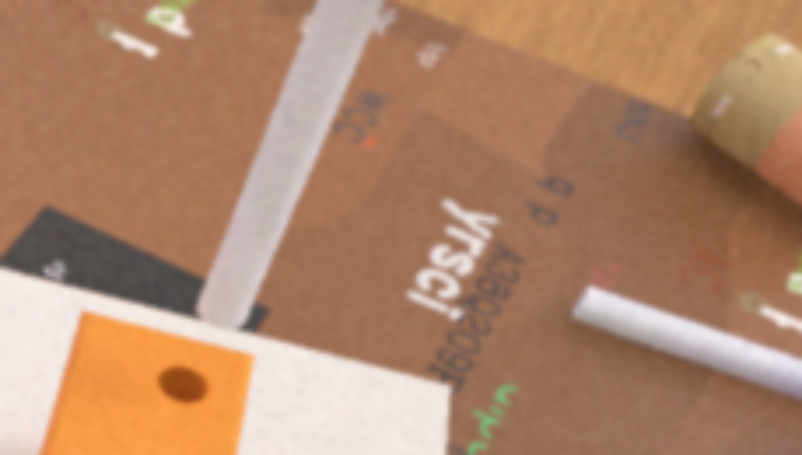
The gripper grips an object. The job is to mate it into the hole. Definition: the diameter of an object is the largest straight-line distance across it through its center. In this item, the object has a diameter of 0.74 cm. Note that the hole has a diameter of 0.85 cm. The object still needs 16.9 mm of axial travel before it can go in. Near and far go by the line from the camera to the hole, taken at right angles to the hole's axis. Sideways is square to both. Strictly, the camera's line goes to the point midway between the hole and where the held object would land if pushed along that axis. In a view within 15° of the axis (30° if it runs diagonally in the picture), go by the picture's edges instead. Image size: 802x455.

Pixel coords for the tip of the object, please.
[221, 312]
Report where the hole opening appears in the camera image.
[183, 384]
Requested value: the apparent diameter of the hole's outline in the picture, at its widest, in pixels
52
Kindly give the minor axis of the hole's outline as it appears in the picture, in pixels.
36
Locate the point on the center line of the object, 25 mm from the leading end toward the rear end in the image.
[272, 187]
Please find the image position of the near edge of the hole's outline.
[176, 401]
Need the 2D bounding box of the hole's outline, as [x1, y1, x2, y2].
[157, 365, 208, 403]
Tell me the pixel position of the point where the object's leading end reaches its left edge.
[198, 304]
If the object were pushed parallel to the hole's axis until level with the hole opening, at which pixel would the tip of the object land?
[192, 387]
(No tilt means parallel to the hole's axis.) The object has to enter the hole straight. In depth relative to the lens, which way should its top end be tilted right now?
Away from the lens
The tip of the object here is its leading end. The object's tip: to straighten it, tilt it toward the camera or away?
Toward, by 2°.
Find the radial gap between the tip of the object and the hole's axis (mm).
1.5
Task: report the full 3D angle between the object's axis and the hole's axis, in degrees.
2
